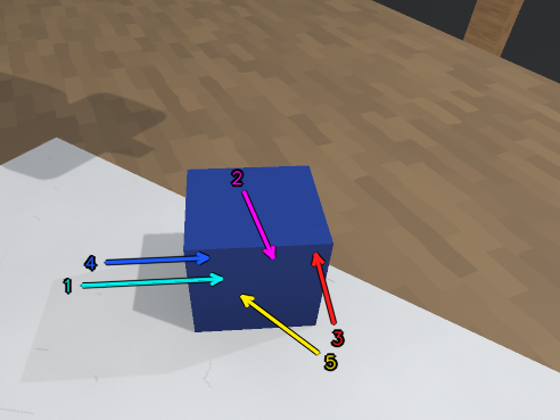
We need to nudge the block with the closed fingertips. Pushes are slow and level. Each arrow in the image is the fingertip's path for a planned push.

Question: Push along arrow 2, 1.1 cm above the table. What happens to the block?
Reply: It slides, and turns clockwise by about 35° (seen from above).
